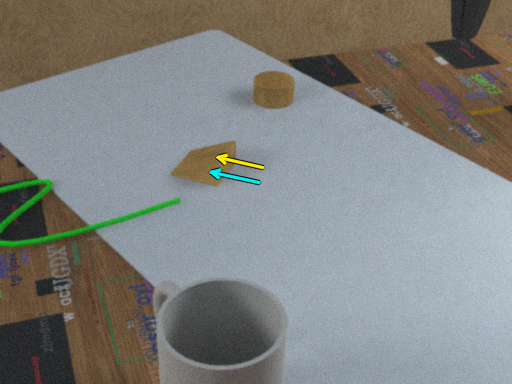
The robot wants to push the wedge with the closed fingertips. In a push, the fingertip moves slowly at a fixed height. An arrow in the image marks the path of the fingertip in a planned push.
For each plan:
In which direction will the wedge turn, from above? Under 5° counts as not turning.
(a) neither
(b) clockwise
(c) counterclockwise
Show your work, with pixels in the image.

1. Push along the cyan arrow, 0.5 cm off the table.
Center of mass: (209, 162)
Path: (259, 182) to (211, 172)
Looking along the push, its line passes 0.9 cm left of the center of mass.
Pushing on the left turns it clockwise.
Answer: b
